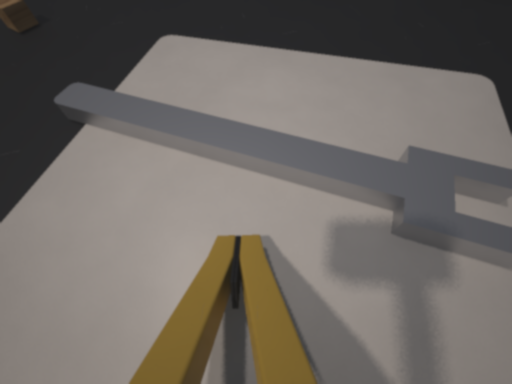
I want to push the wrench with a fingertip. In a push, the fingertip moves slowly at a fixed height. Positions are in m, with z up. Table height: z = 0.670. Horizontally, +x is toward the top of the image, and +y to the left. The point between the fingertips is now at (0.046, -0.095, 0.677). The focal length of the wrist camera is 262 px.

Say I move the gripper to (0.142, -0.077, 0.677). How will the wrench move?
It slides, and turns clockwise by about 15° (seen from above).
